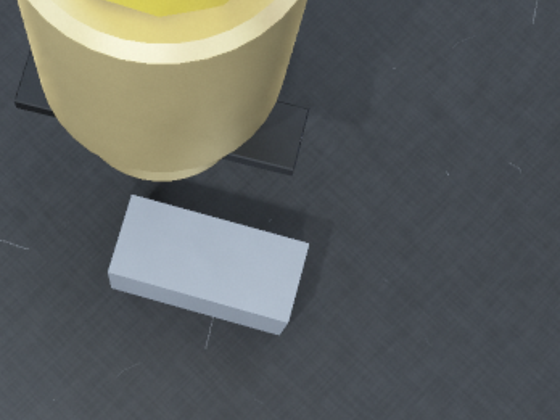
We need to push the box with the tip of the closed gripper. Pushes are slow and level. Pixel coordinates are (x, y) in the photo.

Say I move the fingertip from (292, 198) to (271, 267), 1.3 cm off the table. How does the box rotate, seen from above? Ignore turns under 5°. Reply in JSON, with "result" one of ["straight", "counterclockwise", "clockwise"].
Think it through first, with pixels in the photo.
In the photo, it goes mostly down.
The center of mass is at (207, 266).
The push's line passes right of the center of mass.
Pushing down, right of the center of mass, turns it clockwise.
Answer: {"result": "clockwise"}
